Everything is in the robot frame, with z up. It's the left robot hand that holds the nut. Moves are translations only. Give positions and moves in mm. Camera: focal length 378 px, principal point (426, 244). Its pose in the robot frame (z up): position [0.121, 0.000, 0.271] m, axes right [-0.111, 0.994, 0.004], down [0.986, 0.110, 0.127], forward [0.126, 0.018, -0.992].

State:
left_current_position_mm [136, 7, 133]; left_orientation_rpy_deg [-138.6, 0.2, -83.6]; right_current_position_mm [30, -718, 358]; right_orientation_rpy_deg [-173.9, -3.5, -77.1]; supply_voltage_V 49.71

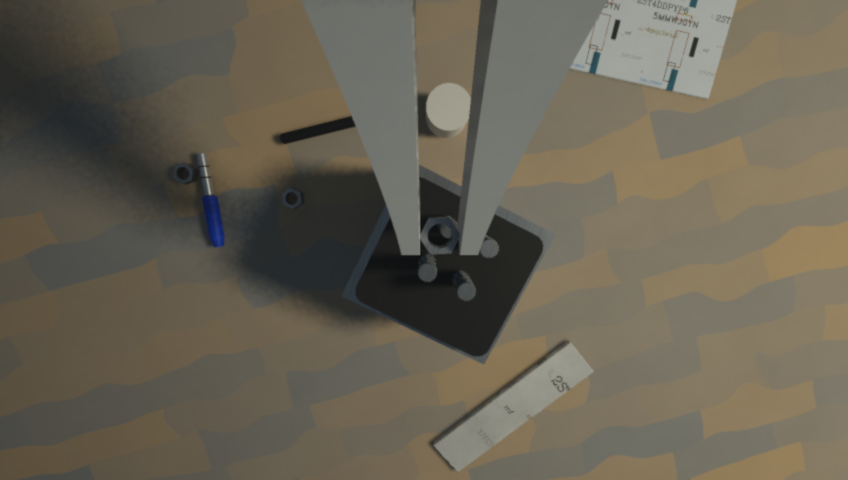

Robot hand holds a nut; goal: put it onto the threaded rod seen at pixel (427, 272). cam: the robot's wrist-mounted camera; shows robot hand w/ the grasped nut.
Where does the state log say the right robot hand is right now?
[30, -718, 358]
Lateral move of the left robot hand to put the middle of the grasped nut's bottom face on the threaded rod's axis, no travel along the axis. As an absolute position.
[153, 5, 133]
